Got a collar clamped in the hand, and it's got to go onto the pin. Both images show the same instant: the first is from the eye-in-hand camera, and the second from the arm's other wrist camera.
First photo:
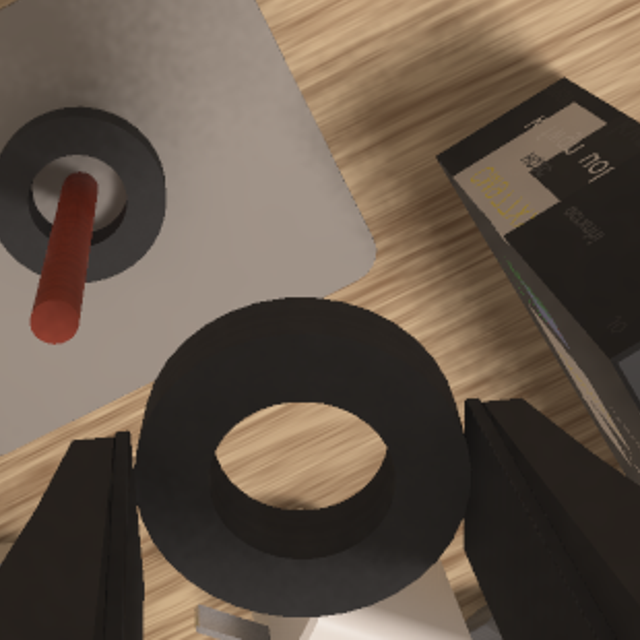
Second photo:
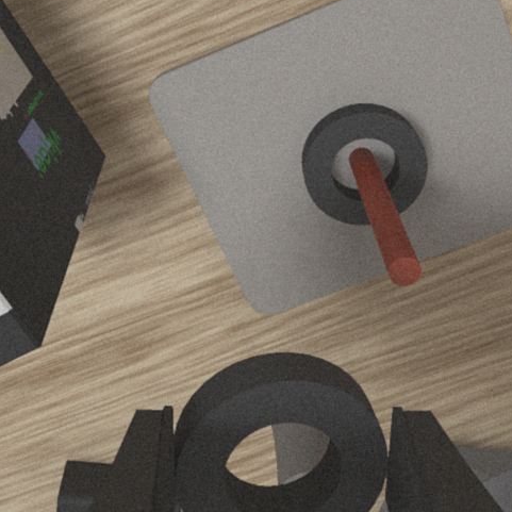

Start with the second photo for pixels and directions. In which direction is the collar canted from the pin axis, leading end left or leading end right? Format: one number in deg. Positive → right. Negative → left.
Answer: -7
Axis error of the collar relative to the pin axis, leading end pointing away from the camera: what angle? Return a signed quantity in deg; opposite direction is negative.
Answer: 1
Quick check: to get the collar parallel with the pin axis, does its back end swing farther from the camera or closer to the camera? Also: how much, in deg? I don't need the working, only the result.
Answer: 1° farther
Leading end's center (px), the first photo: [300, 437]
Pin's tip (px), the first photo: [54, 322]
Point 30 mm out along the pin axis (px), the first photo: [32, 439]
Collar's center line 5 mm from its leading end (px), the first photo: [301, 467]
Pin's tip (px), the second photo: [405, 271]
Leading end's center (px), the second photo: [274, 439]
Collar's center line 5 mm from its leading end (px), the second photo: [280, 461]
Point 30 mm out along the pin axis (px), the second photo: [441, 364]
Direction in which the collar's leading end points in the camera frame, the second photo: [-0.11, -0.30, 0.95]
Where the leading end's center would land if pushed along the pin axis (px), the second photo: [263, 291]
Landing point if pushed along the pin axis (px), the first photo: [260, 273]
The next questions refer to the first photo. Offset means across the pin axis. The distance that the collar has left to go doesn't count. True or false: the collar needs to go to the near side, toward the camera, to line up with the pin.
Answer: False
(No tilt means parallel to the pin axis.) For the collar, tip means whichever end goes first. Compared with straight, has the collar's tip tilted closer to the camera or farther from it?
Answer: Closer to the camera.
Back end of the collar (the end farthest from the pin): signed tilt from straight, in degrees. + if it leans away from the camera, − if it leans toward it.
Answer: 3°
